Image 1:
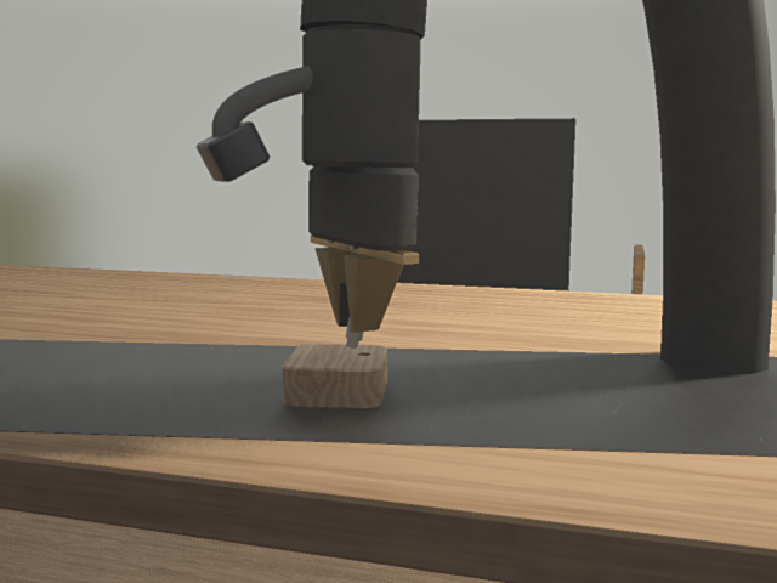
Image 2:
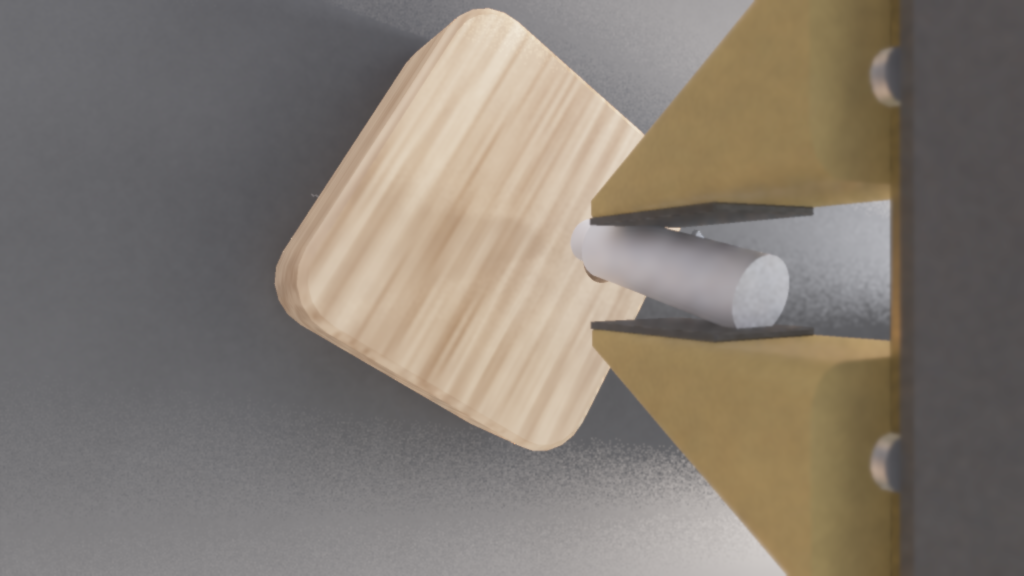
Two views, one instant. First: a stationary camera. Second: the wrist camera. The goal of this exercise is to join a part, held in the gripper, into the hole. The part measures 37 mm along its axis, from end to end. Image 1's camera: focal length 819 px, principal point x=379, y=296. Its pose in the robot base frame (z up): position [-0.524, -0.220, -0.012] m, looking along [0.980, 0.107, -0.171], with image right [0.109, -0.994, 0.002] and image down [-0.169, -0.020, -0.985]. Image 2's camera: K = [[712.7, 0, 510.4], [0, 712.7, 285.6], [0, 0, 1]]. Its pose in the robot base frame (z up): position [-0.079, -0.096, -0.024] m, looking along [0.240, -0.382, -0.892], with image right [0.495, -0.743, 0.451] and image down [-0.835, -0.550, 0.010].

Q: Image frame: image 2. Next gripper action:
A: Tilt the part's rear end 15 deg toward the top of the picture and 6 deg nearer to the camera, pivoting on its tip. Move the part 4.0 mm toward the bottom of the picture and 6.5 mm further from the camera. Then push it straight in.
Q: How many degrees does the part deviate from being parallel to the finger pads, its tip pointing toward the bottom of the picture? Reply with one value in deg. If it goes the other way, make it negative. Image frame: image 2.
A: -14
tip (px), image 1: x=351, y=345
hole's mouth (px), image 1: x=364, y=354
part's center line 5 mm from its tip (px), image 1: x=353, y=338
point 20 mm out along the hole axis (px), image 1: x=364, y=322
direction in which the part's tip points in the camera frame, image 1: [-0.22, 0.92, 0.32]
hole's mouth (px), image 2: x=601, y=261
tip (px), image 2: x=586, y=239
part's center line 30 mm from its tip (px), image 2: x=720, y=283
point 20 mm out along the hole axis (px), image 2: x=672, y=258
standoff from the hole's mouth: 5.3 mm
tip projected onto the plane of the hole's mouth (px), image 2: x=570, y=241
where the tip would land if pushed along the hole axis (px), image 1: x=351, y=354
